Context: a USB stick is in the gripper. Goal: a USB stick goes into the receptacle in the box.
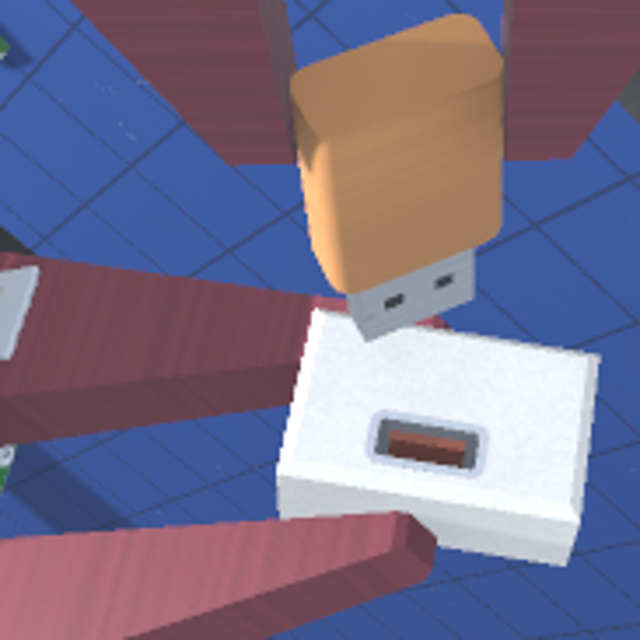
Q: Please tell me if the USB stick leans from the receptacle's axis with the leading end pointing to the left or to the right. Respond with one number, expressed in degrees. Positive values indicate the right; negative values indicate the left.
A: 4
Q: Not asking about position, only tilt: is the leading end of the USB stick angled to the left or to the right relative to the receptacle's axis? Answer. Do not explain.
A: right
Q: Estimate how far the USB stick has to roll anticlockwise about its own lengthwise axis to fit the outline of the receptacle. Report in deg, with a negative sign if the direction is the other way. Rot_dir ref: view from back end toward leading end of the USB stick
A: -34
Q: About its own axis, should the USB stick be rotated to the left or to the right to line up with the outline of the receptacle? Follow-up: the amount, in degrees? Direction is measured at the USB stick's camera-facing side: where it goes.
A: 34° left
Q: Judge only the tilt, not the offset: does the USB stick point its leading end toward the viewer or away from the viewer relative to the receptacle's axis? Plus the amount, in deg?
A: 0°
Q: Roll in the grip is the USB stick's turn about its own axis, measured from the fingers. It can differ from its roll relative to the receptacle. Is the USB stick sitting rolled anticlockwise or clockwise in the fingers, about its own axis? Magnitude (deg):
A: 25° anticlockwise
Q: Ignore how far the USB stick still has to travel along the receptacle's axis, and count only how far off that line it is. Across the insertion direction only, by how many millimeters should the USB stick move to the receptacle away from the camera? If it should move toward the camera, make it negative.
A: +6 mm
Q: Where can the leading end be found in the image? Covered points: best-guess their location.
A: (411, 304)
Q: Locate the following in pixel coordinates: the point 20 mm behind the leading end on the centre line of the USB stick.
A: (404, 187)
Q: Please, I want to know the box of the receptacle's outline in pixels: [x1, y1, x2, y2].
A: [373, 417, 480, 470]
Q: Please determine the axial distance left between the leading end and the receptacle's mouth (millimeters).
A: 43
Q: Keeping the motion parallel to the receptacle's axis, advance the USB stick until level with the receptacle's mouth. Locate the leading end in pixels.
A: (396, 484)
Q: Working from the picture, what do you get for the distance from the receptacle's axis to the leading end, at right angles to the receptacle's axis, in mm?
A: 7
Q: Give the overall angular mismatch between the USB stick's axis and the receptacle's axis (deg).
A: 4
